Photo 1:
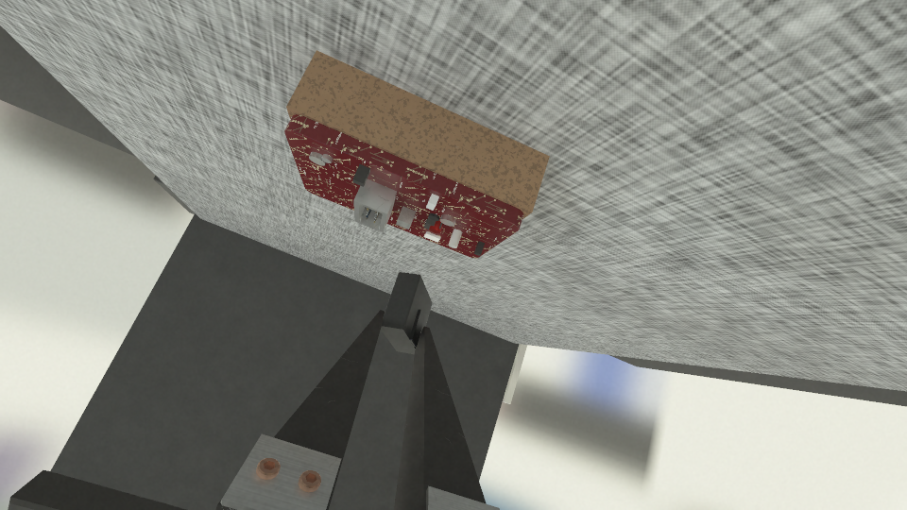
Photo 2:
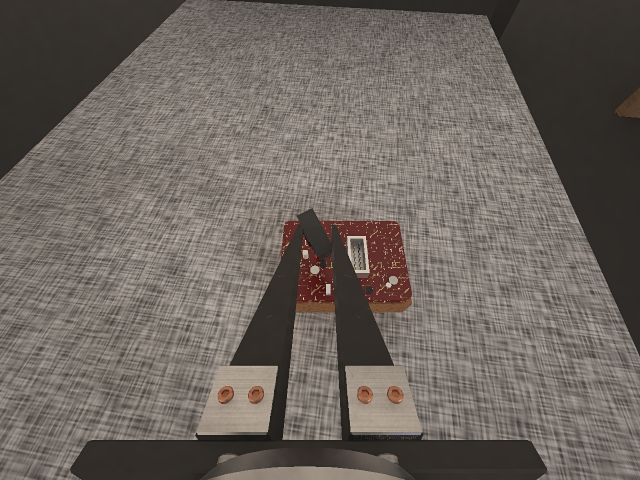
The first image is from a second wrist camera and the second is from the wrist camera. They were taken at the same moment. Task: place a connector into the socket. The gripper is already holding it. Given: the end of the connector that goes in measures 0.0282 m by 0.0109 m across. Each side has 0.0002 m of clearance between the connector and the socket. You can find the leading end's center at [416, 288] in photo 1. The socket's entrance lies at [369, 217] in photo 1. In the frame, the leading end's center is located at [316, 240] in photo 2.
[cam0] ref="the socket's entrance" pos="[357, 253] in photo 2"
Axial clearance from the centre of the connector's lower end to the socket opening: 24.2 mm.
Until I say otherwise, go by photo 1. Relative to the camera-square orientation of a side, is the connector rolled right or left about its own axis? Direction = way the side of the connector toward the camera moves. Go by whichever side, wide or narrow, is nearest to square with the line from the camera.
Left
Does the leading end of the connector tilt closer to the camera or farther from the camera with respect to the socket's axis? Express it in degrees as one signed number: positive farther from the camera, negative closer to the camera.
17
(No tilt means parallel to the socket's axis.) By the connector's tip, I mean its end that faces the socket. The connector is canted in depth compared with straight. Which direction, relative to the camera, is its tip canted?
Away from the camera
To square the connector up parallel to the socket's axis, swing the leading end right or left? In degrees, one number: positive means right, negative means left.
1
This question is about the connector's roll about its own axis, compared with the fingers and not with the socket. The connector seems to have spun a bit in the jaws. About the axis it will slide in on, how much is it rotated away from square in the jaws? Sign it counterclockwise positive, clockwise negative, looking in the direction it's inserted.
27°
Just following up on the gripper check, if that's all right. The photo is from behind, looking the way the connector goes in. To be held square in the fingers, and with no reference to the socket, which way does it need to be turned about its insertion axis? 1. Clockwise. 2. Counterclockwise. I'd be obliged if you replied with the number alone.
1
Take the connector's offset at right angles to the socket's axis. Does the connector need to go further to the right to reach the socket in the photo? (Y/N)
N
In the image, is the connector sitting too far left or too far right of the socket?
Right
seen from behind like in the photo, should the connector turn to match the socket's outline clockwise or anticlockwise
clockwise
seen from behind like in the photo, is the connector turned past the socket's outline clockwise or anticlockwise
anticlockwise
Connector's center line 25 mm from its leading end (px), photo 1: [401, 336]
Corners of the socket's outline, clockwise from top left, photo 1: [358, 204], [382, 213], [379, 229], [358, 221]
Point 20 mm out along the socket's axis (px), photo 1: [353, 255]
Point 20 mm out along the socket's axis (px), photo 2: [361, 242]
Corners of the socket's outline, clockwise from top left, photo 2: [350, 238], [363, 238], [366, 270], [352, 270]
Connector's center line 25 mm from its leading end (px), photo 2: [315, 232]
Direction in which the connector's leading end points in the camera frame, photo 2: [0.02, 0.23, 0.97]
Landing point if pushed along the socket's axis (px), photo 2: [317, 255]
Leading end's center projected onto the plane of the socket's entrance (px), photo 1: [433, 242]
